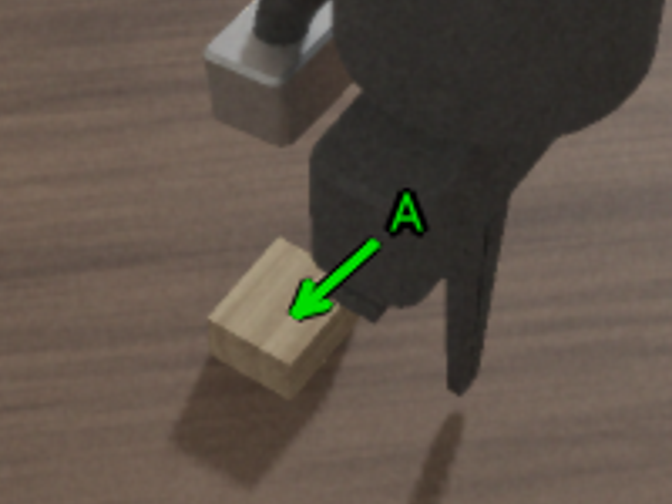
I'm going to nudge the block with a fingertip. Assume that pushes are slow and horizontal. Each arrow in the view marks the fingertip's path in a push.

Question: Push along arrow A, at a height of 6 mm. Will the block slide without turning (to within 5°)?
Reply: Yes.
